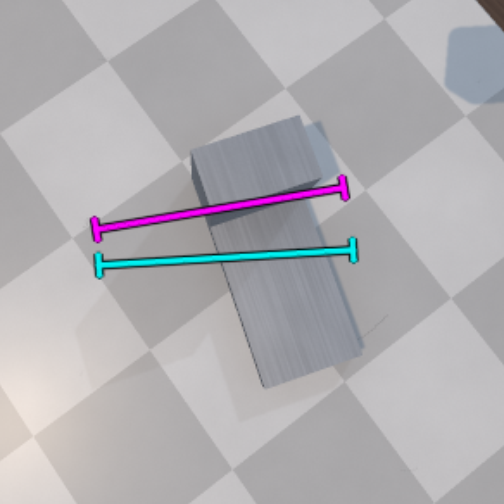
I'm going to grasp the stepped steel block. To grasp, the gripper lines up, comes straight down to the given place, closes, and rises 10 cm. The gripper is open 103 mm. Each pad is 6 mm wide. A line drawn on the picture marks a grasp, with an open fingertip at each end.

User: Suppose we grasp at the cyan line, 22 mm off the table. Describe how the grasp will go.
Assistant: The fingers miss it, and close on air.
